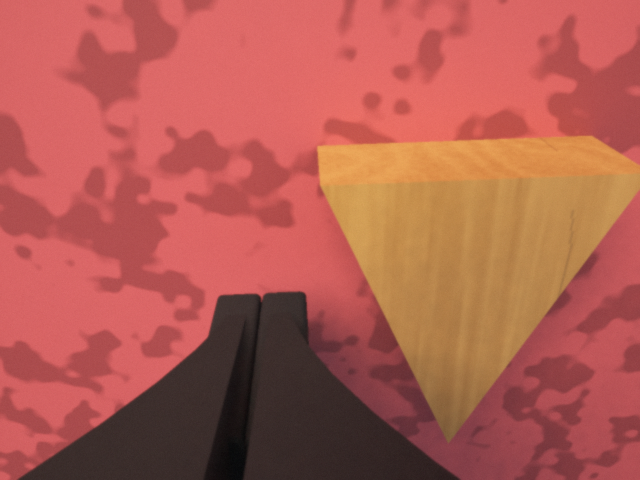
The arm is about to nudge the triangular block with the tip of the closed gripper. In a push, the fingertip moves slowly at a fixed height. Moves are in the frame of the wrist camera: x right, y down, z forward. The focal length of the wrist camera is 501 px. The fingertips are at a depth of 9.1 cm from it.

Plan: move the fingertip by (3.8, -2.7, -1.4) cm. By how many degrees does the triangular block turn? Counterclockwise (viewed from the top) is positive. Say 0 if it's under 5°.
-56
